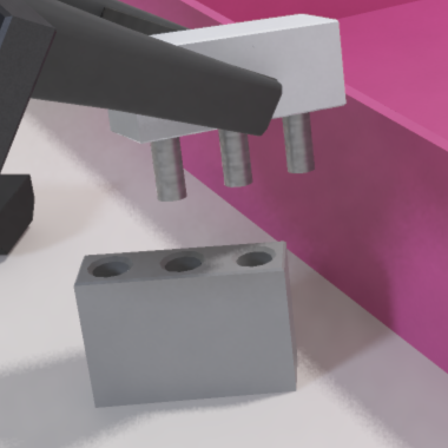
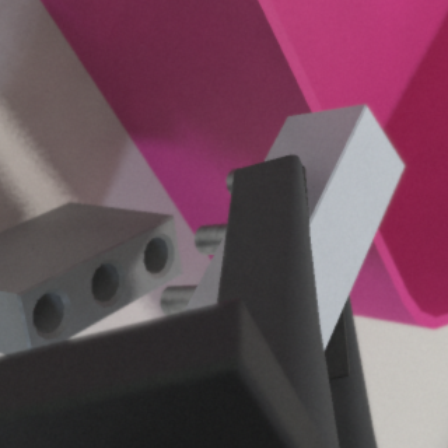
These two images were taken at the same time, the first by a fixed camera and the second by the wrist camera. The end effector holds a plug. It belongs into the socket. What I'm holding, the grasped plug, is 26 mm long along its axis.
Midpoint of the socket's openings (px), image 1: (182, 261)
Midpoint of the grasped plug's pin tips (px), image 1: (238, 183)
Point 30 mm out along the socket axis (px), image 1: (159, 97)
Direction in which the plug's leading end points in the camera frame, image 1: [0.05, 0.96, 0.26]
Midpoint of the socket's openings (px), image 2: (108, 283)
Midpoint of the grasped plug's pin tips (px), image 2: (205, 240)
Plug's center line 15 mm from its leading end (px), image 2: (280, 234)
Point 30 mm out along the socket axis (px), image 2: (266, 312)
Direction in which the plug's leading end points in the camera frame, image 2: [-0.78, 0.04, 0.62]
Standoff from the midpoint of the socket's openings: 11.7 mm
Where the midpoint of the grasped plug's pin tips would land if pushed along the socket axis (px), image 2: (148, 232)
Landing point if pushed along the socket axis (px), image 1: (245, 244)
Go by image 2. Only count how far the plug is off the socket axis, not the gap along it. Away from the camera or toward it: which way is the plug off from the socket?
away
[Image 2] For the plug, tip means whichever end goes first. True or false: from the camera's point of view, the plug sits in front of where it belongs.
False
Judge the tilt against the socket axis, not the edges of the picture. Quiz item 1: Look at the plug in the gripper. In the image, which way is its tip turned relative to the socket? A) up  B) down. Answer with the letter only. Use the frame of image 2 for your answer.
B
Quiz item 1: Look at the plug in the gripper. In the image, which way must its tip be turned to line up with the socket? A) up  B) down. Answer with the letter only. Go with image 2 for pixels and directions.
A
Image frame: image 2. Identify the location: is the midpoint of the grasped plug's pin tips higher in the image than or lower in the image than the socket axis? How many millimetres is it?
9.0 mm higher
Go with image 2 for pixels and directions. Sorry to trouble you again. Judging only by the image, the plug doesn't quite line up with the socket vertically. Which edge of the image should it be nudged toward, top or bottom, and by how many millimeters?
Bottom, 9.0 mm
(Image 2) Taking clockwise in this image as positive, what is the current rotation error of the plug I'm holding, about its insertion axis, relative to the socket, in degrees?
-30°
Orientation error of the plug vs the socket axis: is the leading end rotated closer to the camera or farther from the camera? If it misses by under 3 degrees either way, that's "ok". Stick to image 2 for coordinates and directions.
Farther
